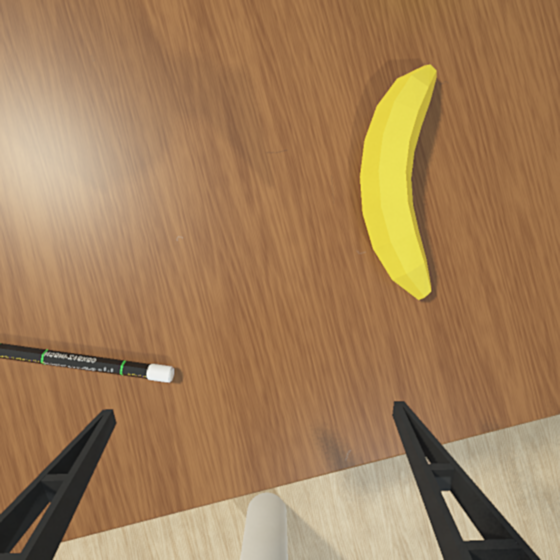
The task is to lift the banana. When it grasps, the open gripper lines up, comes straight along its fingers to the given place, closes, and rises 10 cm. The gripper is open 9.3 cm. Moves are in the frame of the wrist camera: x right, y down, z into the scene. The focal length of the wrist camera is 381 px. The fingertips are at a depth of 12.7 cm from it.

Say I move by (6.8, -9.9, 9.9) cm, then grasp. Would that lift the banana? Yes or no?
Yes
